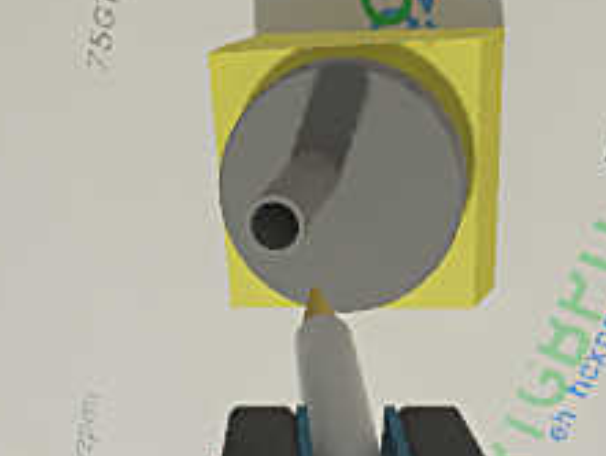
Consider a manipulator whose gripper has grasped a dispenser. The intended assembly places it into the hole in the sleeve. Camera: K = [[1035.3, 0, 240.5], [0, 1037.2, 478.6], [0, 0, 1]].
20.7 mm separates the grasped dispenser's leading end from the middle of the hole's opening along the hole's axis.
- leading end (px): [314, 289]
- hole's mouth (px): [274, 226]
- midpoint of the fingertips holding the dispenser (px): [343, 446]
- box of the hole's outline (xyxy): [250, 201, 298, 250]
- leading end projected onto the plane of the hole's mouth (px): [330, 259]
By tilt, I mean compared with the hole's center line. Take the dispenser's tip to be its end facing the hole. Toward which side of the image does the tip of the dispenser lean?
Left
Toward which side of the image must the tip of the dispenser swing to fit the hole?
Right
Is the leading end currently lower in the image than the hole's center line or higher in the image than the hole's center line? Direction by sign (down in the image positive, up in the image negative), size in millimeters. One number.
+6.9
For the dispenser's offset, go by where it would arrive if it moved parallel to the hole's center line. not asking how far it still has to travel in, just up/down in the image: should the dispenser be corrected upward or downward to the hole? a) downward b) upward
b
